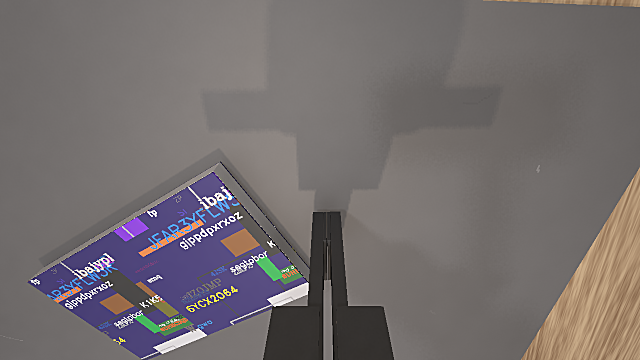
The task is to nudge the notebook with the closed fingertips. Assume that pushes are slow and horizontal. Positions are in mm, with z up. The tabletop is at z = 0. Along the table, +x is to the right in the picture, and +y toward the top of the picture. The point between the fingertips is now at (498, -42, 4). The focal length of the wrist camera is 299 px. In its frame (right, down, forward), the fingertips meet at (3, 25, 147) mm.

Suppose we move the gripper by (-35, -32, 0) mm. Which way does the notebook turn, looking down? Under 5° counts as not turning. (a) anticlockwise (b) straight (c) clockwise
c

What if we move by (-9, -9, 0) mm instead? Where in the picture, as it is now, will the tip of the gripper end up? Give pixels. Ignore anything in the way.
(309, 246)

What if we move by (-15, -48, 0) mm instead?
(299, 297)

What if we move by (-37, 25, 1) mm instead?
(244, 187)
